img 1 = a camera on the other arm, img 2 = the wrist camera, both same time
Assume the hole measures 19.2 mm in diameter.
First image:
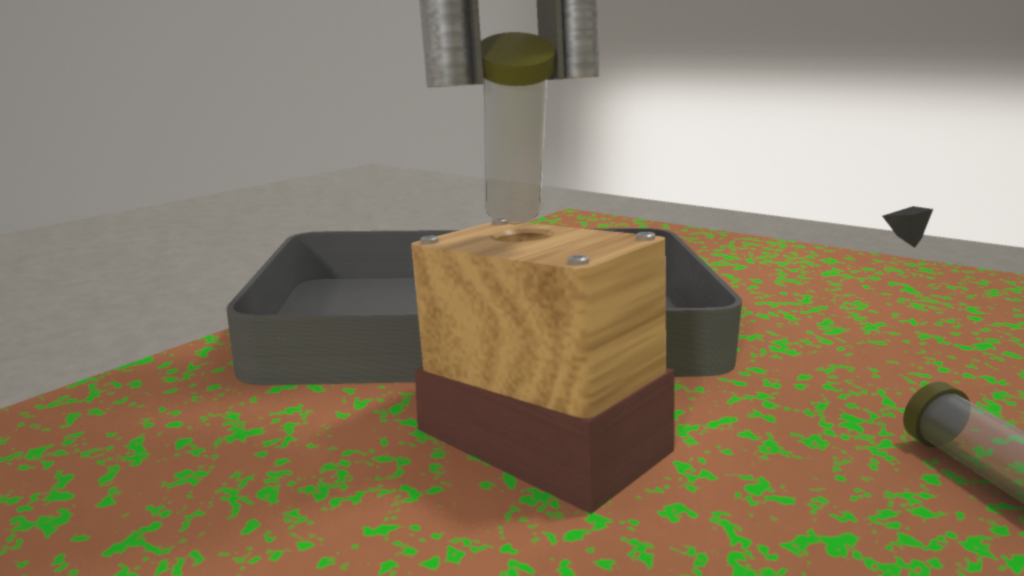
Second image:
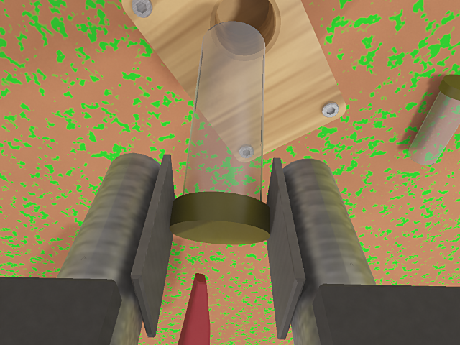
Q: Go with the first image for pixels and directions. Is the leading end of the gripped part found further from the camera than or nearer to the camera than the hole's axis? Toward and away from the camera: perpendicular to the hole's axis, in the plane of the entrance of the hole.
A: Nearer

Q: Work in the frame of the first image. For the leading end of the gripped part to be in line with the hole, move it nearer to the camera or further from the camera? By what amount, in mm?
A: Further, 3.8 mm

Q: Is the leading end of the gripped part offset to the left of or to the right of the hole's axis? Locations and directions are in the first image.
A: Left

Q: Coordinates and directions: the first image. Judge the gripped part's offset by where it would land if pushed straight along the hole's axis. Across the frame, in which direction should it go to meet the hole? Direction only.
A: right

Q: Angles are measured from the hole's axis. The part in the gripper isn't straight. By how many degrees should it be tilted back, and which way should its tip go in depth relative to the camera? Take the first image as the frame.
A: 27°, tip toward the camera

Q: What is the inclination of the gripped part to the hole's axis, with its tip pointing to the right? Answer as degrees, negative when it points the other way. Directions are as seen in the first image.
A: -4

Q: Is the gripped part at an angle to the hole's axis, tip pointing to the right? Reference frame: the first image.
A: No

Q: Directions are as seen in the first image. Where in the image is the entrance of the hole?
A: [522, 234]

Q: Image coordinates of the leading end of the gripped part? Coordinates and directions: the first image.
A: [512, 209]

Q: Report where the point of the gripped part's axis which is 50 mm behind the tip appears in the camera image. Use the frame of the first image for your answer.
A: [515, 66]

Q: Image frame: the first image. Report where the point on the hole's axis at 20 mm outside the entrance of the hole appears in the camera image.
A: [519, 175]

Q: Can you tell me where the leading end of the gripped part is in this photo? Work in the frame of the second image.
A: [233, 45]

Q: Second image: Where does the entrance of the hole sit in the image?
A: [245, 25]

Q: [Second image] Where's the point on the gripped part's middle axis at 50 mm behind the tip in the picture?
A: [221, 210]

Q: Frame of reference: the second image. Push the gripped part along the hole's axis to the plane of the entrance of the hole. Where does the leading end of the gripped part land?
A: [233, 35]

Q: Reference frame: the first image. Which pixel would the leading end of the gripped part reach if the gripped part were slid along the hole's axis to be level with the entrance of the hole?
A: [514, 237]

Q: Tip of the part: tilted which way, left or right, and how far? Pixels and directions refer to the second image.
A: 6° to the right

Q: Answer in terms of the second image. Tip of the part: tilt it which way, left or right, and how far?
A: 6° to the left
